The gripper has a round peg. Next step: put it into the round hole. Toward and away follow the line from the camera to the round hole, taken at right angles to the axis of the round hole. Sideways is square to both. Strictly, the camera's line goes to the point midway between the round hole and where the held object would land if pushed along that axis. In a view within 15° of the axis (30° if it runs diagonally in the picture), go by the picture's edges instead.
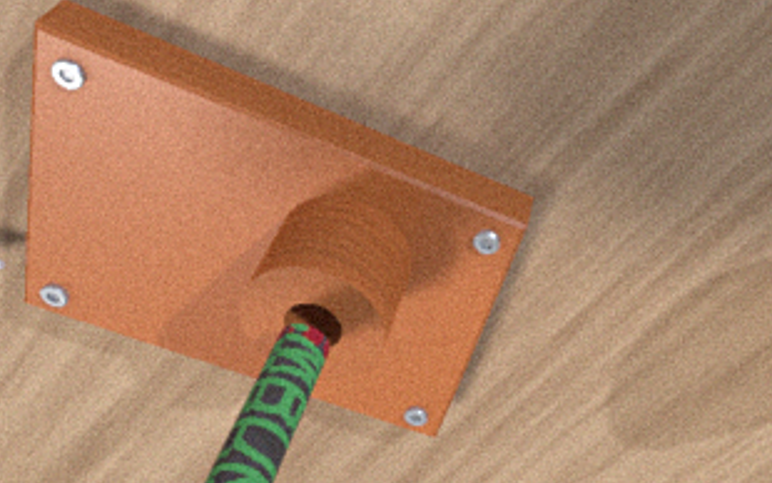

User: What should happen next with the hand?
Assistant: Shift the round peg 0.6 mm farther from the camera. Then slide it straight in.
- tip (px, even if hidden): [305, 341]
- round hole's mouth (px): [313, 326]
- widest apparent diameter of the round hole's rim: 61 px
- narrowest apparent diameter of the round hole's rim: 43 px
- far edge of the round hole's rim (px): [304, 345]
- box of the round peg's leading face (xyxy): [285, 324, 326, 356]
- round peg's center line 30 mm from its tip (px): [243, 475]
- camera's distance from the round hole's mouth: 17.0 cm
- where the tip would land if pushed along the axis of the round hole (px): [313, 323]
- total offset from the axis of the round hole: 0.6 mm
